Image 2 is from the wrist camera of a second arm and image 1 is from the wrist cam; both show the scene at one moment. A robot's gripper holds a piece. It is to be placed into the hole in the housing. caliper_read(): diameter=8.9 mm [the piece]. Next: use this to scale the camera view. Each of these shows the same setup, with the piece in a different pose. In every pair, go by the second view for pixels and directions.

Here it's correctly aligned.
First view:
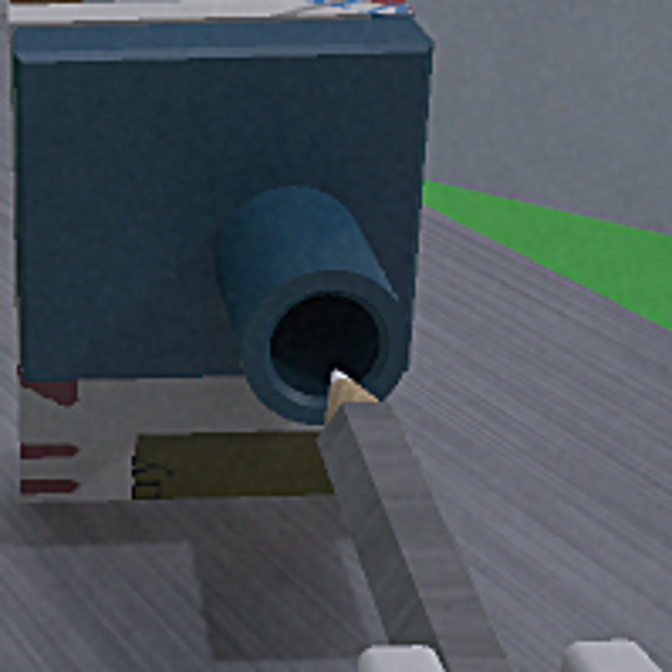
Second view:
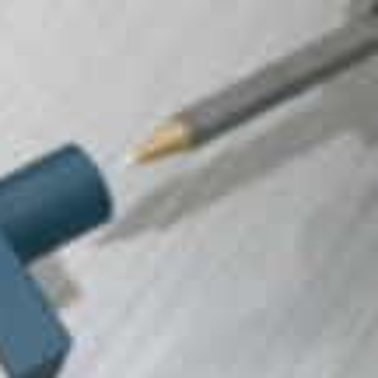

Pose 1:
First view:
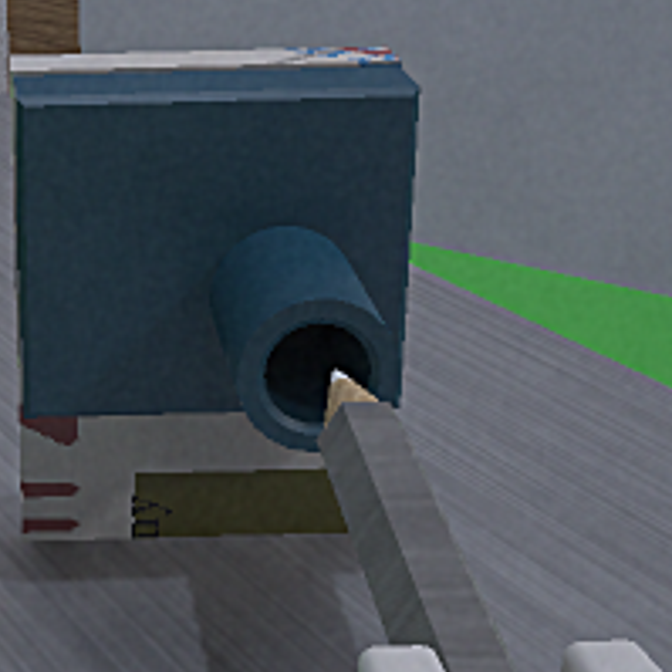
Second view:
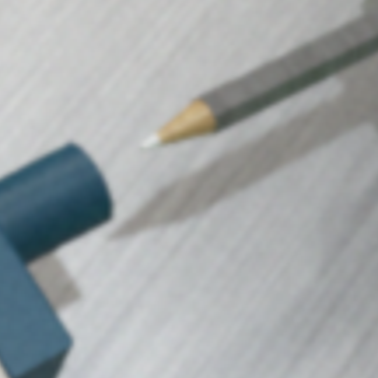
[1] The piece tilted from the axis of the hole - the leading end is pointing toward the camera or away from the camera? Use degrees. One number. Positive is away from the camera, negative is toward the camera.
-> -3
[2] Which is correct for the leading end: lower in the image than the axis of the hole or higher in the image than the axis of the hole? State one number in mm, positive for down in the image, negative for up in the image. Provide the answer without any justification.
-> -1.2
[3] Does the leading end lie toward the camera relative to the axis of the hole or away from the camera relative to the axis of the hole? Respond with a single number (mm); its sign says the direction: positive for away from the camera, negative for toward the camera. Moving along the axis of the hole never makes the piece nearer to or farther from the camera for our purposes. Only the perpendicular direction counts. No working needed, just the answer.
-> -4.4
